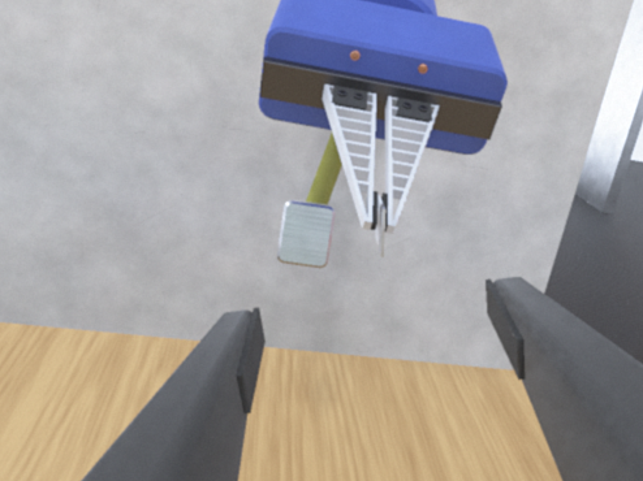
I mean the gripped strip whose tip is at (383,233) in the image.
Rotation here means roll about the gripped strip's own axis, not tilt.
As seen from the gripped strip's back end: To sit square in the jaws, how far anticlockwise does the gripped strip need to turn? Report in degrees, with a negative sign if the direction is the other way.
+9
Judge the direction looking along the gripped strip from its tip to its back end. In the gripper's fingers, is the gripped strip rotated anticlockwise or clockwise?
Anticlockwise
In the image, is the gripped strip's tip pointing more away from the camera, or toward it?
Toward
